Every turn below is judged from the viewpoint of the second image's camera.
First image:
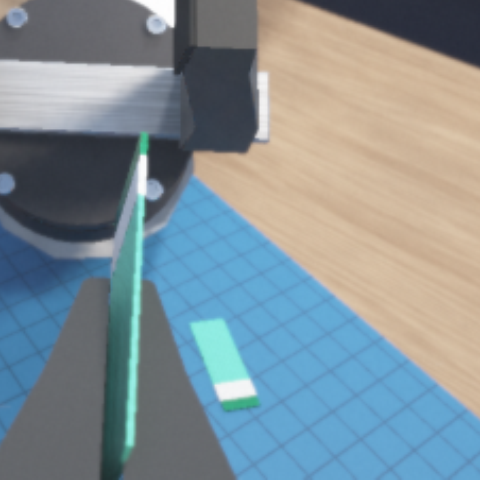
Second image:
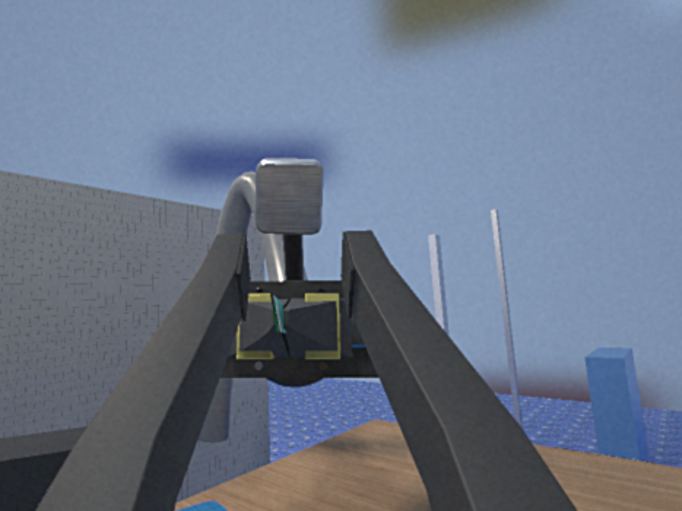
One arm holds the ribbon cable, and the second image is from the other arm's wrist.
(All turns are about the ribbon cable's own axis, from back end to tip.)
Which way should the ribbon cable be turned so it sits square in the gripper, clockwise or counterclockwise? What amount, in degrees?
11° clockwise

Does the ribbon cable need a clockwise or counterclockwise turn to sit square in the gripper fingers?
Clockwise
